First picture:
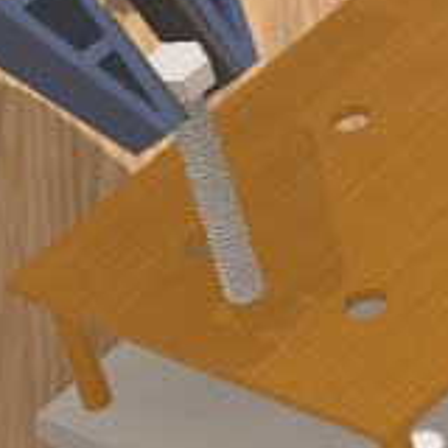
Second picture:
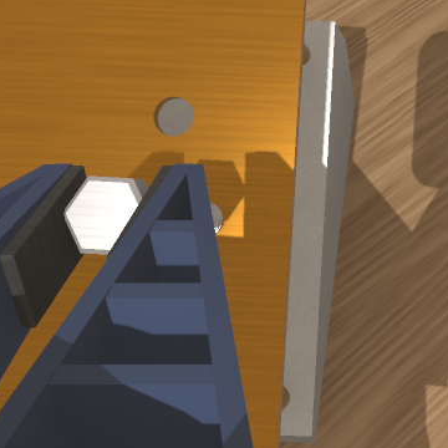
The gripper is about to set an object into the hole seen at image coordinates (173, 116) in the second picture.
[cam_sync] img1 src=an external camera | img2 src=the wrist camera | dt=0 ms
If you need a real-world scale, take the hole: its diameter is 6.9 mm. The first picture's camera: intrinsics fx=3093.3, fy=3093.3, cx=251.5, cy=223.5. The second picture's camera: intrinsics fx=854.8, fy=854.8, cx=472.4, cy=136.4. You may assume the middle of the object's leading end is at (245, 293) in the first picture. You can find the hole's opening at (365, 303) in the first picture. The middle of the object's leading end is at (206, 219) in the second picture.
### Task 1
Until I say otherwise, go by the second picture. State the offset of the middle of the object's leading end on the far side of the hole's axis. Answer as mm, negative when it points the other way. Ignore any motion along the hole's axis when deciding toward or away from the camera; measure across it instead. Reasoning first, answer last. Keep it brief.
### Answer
The second picture: tip at (206, 219), hole at (173, 116)
The first picture: tip at (245, 293), hole at (365, 303)
Let g be the gap along the axis, d the offset away from the second picture's camera, and s the offset downward in the second picture
s ≈ 15.9 mm
In the second picture it looks -11.5 mm out along the axis: 0.33 g + 0.93 d - 0.14 s = -11.5
In the first picture it looks 6.3 mm out along the axis: 0.8 g + 0.29 d + 0.52 s = 6.3
Solving: g = 1.3 mm, d = -10.4 mm
Answer: -10.4
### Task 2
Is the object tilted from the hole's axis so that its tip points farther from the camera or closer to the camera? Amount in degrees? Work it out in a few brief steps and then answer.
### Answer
Tip at (206, 219)
30 mm back along its center line: (142, 216)
If it were straight, that would be at (142, 216)
The difference has a component of 0.0 px farther from the camera
At about 7.38 px/mm, that's 0.0 / 7.38 = 0.0 mm
Its tail end leans asin(0.0 / 30) = 0° that way
Answer: 0 deg
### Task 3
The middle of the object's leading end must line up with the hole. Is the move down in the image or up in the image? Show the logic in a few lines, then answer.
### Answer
Tip at (206, 219), hole at (173, 116)
Gap along the axis ≈ 1.2 mm
Pushed straight in, it lands at (208, 219)
Its miss has a component of 92.5 px down in the image
Scale that way ≈ 5.82 px/mm
Offset = 92.5 / 5.82 = 15.9 mm
Answer: Up
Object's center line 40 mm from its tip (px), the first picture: (177, 75)
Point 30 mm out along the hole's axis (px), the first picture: (318, 139)
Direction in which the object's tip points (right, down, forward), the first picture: [0.24, 0.79, 0.57]
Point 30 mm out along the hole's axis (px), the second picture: (103, 88)
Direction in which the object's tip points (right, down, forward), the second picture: [-0.03, 0.11, 0.99]
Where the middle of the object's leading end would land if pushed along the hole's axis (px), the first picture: (247, 299)
